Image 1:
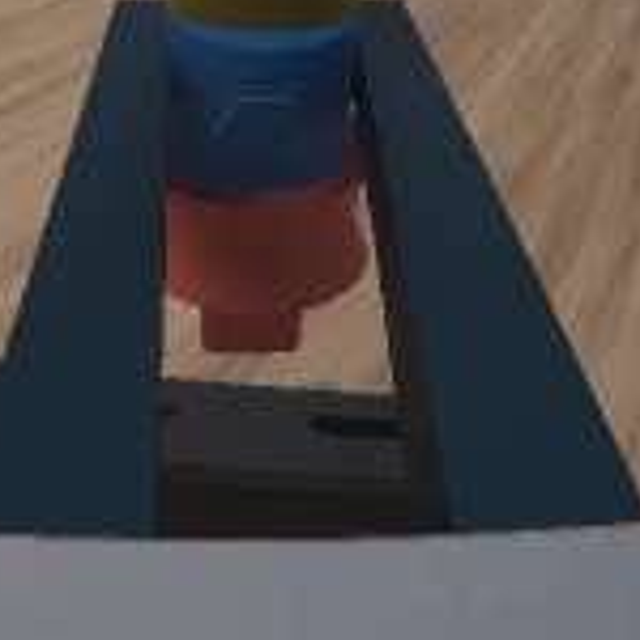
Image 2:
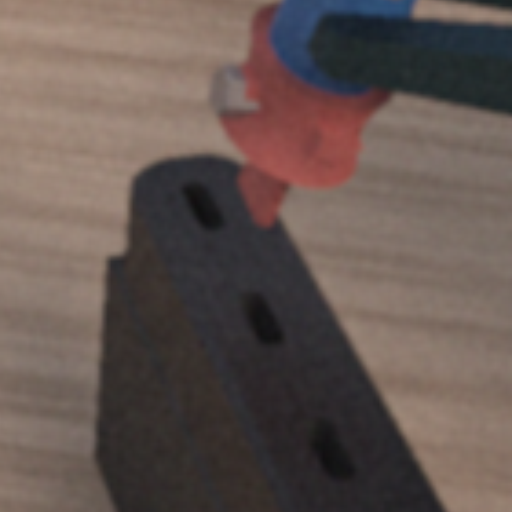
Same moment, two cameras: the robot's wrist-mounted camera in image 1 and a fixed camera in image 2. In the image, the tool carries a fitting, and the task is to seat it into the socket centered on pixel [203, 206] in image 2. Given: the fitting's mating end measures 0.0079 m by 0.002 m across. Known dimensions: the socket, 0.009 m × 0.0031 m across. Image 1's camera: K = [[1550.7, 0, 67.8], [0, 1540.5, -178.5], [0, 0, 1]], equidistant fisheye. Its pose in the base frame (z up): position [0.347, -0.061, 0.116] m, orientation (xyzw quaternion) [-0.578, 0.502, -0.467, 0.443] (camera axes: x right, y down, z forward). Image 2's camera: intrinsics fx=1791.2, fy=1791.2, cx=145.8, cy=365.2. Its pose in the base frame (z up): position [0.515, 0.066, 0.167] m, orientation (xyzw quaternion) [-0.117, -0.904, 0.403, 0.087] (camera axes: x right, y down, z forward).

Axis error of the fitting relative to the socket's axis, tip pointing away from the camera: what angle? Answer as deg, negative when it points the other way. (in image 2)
1

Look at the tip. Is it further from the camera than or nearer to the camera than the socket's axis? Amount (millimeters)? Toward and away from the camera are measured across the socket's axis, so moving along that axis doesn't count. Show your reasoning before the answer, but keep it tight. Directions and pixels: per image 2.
Image 2: tip at (254, 202), socket at (203, 206)
Image 1: tip at (249, 345), socket at (362, 427)
Let g be the gap along the axis, d the offset away from image 2's camera, and s the offset to the right in image 2
s ≈ 5.4 mm
In image 2 it looks 0.9 mm out along the axis: 0.81 g + 0.59 d - 0.01 s = 0.9
In image 1 it looks -9.9 mm across the axis (right is positive): 0.98 d - 0.17 s = -9.9
Solving: g = 7.9 mm, d = -9.2 mm
Answer: 9.2 mm nearer

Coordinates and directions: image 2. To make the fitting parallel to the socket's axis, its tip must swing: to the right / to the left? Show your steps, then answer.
Tip at (254, 202)
20 mm back along its center line: (326, 48)
If it were straight, that would be at (275, 35)
The difference has a component of 51.3 px to the right
At about 10.32 px/mm, that's 51.3 / 10.32 = 5.0 mm
Its upper end leans asin(5.0 / 20) = 14° that way, so its tip points to the left
Answer: right

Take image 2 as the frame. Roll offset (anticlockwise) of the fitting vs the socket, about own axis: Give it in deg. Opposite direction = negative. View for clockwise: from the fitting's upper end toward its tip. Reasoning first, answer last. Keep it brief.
Across its tip, its midline runs from (246, 201) to (263, 202)
Matched to the socket, that would run from (246, 201) to (263, 202)
So it's rolled about 0°
Answer: 0
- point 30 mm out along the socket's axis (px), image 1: (425, 89)
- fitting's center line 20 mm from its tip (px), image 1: (259, 137)
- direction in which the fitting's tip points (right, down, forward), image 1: [0.03, 0.92, 0.38]
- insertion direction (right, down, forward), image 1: [-0.10, 0.98, 0.17]
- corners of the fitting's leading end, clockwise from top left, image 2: (235, 177), (252, 178), (274, 228), (257, 227)
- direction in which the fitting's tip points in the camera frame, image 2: [-0.31, 0.69, 0.66]
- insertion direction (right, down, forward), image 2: [-0.06, 0.75, 0.66]
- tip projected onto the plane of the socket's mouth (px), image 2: (247, 261)
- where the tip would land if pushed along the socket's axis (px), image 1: (235, 428)
